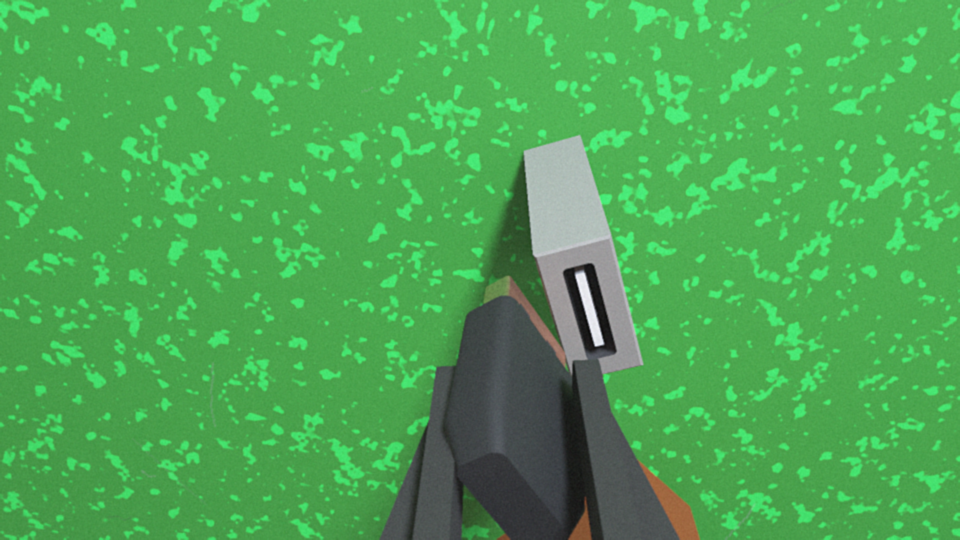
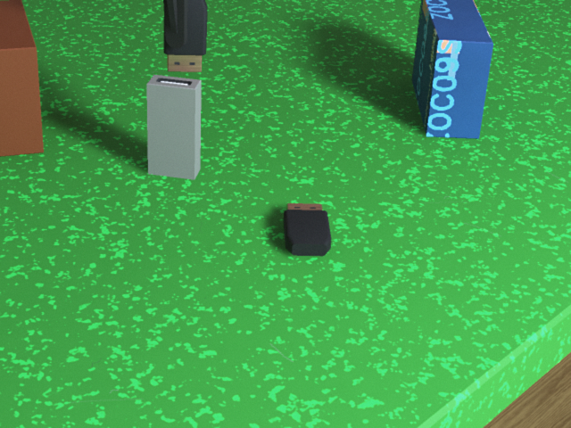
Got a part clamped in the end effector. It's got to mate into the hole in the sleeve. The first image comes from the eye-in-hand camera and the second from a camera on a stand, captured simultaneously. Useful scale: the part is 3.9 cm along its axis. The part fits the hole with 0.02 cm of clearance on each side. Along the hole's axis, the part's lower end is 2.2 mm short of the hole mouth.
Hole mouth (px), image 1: (590, 313)
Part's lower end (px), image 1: (526, 321)
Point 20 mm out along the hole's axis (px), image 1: (605, 387)
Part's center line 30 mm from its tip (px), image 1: (517, 451)
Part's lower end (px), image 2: (184, 70)
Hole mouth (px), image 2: (174, 81)
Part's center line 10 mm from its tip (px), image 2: (184, 51)
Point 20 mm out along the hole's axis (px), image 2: (174, 43)
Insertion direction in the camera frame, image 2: [-0.05, 0.87, 0.50]
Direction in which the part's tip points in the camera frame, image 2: [-0.06, 0.90, 0.44]
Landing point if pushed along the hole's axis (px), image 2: (184, 74)
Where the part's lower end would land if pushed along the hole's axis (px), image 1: (525, 314)
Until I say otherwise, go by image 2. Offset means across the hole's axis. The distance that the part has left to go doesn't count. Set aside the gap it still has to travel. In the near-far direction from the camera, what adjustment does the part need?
Move it nearer the camera.
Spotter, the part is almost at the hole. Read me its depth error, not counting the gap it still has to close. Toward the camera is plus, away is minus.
-9 mm
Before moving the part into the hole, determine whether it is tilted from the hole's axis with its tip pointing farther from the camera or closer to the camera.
Closer
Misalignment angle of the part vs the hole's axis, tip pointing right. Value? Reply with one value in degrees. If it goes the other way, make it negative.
-1
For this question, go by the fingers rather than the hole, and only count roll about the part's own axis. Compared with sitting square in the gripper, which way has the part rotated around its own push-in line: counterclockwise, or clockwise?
It has rotated counterclockwise, by 30 degrees.
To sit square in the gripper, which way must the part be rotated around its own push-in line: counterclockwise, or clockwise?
It must be rotated clockwise, by 30 degrees.
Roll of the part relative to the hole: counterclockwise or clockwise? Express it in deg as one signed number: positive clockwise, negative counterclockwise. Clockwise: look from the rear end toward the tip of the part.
-17
